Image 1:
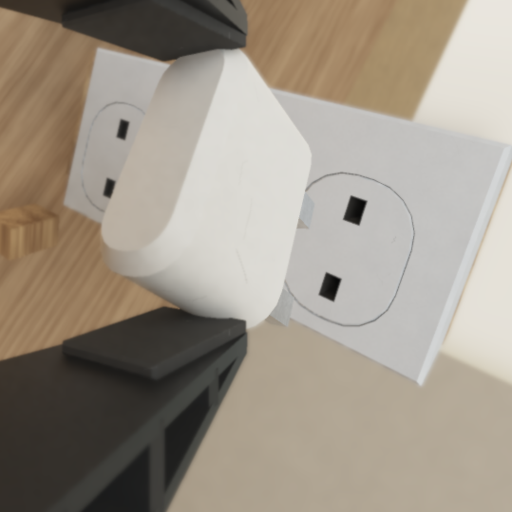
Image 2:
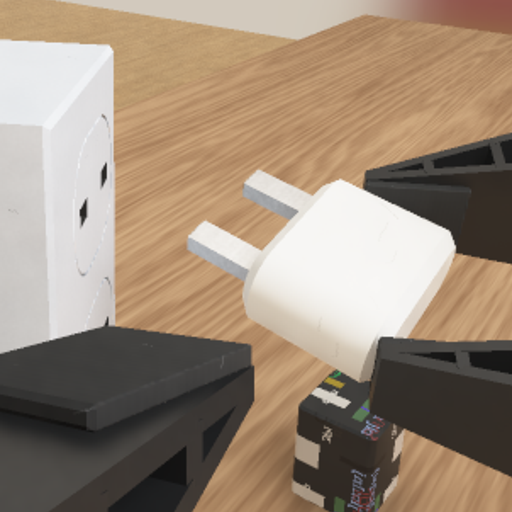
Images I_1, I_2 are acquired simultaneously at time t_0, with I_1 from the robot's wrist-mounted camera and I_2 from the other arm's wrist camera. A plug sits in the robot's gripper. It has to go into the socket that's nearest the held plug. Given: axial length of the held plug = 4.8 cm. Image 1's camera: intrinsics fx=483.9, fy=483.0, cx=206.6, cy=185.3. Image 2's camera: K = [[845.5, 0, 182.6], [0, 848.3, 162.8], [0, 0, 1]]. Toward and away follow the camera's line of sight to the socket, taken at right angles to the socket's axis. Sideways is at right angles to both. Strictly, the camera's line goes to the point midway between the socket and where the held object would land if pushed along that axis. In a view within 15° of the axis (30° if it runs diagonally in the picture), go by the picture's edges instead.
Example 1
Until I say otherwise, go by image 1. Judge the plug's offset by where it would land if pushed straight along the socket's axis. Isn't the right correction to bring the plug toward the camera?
Yes
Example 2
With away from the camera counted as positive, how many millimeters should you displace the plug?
-0.9 mm
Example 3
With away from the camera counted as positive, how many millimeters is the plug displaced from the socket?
0.9 mm
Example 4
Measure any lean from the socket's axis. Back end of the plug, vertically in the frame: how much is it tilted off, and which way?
29°, up
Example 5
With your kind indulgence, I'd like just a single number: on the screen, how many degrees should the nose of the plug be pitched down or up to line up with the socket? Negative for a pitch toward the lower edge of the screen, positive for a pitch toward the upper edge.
+29°
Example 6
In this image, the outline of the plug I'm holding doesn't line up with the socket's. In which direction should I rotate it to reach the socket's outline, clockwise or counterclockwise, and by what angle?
Clockwise, 18°.
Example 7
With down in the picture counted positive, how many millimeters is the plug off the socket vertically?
-0.9 mm
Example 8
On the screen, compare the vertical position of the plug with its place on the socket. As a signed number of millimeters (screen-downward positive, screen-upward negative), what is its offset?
-0.9 mm
